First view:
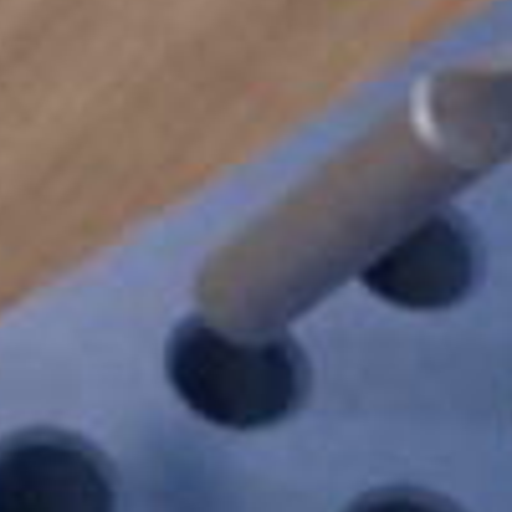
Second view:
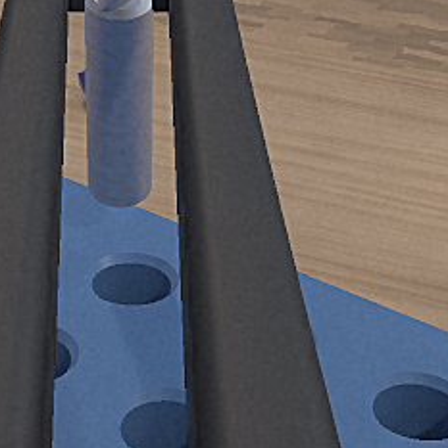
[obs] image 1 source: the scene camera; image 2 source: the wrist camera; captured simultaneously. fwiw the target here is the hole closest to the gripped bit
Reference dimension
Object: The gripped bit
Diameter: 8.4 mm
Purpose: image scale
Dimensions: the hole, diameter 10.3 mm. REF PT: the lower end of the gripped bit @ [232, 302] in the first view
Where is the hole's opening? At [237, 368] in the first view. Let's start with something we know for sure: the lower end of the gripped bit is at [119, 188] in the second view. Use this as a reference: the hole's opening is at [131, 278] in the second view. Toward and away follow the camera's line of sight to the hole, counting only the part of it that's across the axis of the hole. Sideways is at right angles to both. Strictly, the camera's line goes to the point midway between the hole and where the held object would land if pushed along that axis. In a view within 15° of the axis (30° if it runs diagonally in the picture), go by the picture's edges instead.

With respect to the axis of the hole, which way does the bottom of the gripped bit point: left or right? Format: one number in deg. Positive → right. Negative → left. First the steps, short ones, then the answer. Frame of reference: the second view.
Bottom at [119, 188]
20 mm back along its center line: [119, 70]
If it were straight, that would be at [120, 45]
The difference has a component of 0.8 px left
At about 7.99 px/mm, that's 0.8 / 7.99 = 0.1 mm
Its back end leans asin(0.1 / 20) = 0° that way
Answer: 0
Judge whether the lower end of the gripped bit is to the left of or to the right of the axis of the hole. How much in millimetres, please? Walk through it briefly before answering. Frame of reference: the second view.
Bottom at [119, 188], hole at [131, 278]
Gap along the axis ≈ 11.2 mm
Pushed straight in, it lands at [119, 265]
Its miss has a component of 12.3 px left
Scale that way ≈ 7.67 px/mm
Offset = 12.3 / 7.67 = 1.6 mm
Answer: Left, 1.6 mm
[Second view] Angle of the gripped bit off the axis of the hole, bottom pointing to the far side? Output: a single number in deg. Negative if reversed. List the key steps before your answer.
If it were straight, the gripped bit would be seen about 61° from end-on
It's seen about 44° from end-on
Its back end leans 61 - 44 = 17° to the near side, so its bottom points to the far side
Answer: +17
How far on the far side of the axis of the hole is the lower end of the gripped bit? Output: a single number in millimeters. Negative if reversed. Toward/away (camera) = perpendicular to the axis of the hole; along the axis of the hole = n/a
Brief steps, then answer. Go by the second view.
The second view: bottom at [119, 188], hole at [131, 278]
The first view: bottom at [232, 302], hole at [237, 368]
Let g be the gap along the axis, d the offset away from the second view's camera, and s the offset to the right in the second view
s ≈ -1.6 mm
In the second view it looks 11.1 mm out along the axis: 0.85 g + 0.53 d = 11.1
In the first view it looks -2.6 mm across the axis (right is positive): -0.98 d - 0.21 s = -2.6
Solving: g = 11.2 mm, d = 3.0 mm
Answer: +3.0
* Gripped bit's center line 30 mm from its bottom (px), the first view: [450, 128]
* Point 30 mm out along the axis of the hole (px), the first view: [339, 165]
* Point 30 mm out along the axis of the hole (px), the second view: [133, 64]
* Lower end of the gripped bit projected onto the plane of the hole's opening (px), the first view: [197, 374]
